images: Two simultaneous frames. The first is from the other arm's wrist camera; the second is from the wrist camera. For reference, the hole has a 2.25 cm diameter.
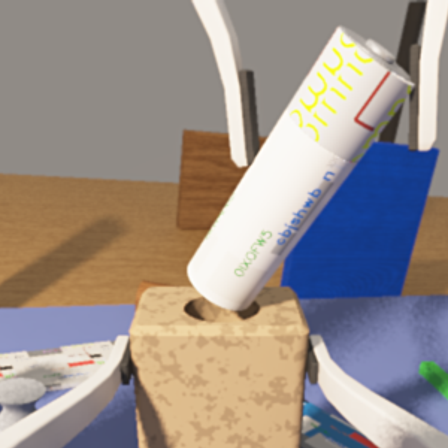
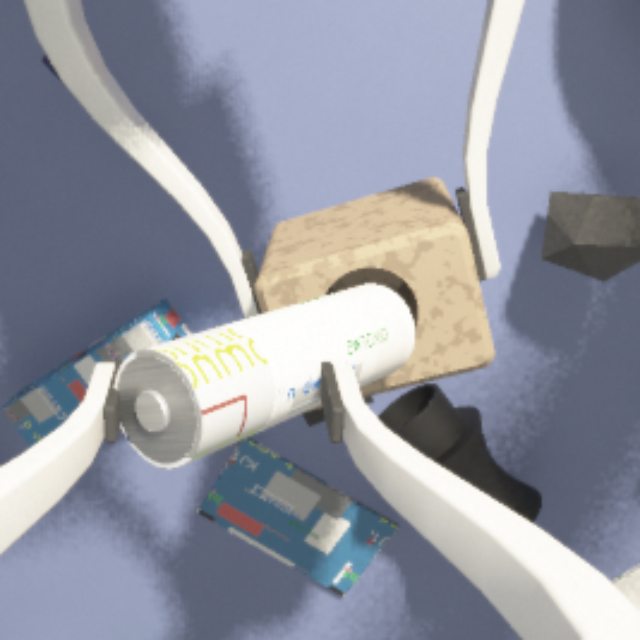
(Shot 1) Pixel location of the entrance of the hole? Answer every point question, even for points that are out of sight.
(221, 307)
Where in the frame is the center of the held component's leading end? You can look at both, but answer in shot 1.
(219, 285)
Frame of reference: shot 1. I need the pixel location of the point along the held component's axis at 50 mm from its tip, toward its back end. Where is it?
(323, 134)
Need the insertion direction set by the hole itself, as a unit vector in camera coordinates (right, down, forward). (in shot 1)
[0.00, 0.89, 0.46]
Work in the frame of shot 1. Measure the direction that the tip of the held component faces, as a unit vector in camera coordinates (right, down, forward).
[-0.51, 0.64, 0.58]
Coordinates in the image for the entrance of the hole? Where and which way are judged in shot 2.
(369, 314)
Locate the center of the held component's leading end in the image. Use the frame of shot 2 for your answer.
(374, 330)
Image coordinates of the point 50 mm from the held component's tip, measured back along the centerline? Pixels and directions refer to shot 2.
(231, 382)
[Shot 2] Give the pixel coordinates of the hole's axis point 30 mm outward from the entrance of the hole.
(371, 363)
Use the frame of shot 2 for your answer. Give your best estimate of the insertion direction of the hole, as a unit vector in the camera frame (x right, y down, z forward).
[0.11, -0.42, 0.90]
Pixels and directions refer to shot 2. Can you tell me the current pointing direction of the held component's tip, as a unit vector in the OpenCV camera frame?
[0.64, -0.26, 0.72]
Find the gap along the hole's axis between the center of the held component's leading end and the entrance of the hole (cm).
0.63 cm
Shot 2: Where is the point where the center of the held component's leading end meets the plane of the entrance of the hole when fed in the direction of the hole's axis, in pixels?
(373, 320)
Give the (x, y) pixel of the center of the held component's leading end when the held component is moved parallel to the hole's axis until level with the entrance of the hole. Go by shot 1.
(219, 305)
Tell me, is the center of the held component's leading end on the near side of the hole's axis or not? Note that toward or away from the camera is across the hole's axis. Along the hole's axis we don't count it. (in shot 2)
no
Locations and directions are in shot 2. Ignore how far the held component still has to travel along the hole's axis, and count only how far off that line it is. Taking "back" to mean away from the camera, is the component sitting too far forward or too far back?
too far back
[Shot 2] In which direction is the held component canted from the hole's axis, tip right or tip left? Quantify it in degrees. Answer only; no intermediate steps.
right, 32°
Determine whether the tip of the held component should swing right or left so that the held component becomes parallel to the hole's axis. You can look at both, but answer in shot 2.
left
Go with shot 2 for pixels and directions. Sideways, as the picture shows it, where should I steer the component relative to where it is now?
Further left
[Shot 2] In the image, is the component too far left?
No
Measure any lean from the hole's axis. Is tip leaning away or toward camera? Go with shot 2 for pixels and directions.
away
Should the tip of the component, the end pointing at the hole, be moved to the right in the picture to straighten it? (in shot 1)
Yes
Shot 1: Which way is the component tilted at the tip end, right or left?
Left
